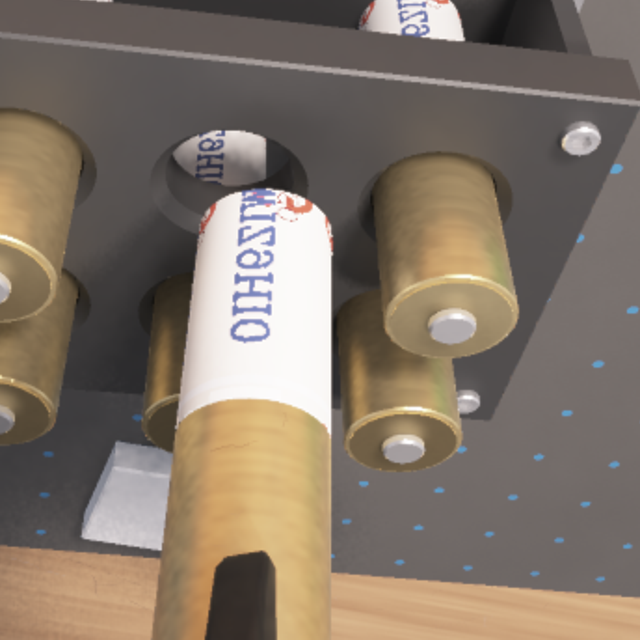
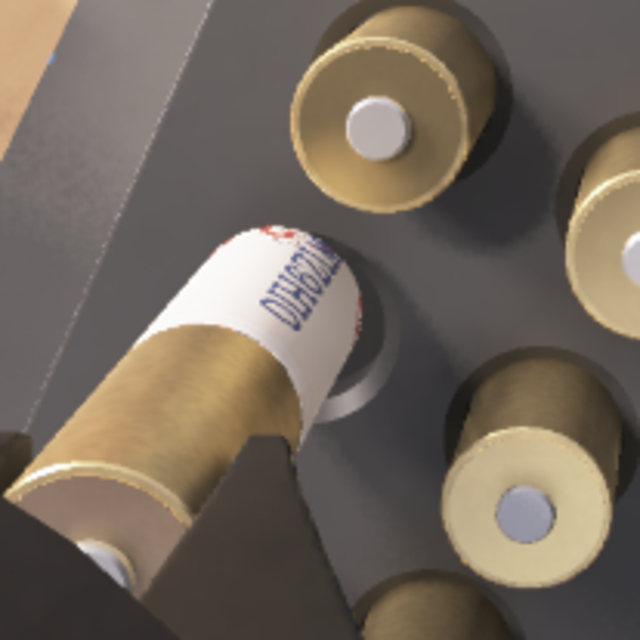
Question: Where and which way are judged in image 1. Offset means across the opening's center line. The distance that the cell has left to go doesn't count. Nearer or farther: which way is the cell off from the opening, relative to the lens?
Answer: Nearer
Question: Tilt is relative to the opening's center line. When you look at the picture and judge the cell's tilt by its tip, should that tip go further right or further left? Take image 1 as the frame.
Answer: The tip should go further left.
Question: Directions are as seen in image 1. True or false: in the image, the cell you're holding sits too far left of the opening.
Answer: False
